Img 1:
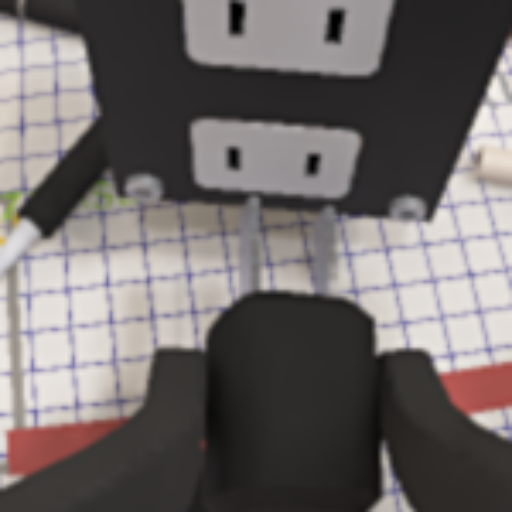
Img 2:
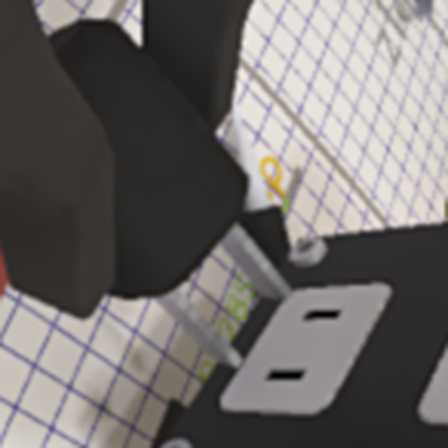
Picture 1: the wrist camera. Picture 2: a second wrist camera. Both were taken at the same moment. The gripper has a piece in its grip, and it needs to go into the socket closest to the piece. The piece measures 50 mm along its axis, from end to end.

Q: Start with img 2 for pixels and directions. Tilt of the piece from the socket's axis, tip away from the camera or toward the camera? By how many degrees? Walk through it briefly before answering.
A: If it were straight, the piece would be seen about 60° from end-on
It's seen about 57° from end-on
Its rear end leans 60 - 57 = 3° toward the camera, so its tip points away from the camera
Answer: 3° away
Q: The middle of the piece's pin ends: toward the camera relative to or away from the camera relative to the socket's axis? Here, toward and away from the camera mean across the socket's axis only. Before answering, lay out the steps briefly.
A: Img 2: tip at [254, 328], socket at [304, 344]
Img 1: tip at [286, 209], socket at [273, 161]
Let g be the gap along the axis, d the offset away from img 2's camera, and s the offset to the right in img 2
s ≈ -4.8 mm
In img 2 it looks 6.0 mm out along the axis: 0.84 g + 0.54 d + 0.01 s = 6.0
In img 1 it looks 2.7 mm across the axis (right is positive): -0.64 d - 0.77 s = 2.7
Solving: g = 6.2 mm, d = 1.6 mm
Answer: Away
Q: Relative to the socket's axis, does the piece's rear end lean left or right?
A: Left
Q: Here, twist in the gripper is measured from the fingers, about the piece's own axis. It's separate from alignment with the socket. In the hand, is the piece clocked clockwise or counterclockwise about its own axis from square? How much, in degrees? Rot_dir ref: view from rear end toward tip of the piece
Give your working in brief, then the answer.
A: Across its tip, its midline runs from [225, 364] to [282, 293]
Square in the fingers, that would run from [233, 366] to [273, 292]
So it's rolled about 15° clockwise
Answer: 15° clockwise
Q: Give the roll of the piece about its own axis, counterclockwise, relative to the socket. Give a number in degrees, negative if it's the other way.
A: -15
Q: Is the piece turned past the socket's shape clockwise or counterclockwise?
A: clockwise
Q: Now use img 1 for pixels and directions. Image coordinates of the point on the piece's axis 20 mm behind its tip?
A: [289, 325]
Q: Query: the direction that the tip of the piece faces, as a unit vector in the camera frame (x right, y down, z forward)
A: [0.01, -0.90, 0.44]
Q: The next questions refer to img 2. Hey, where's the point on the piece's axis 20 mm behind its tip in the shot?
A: [171, 234]
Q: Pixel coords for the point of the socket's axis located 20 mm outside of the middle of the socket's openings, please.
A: [233, 242]
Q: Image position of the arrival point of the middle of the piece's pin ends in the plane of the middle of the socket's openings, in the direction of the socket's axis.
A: [275, 357]
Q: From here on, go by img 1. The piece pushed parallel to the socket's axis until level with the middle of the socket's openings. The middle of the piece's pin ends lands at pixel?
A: [288, 176]
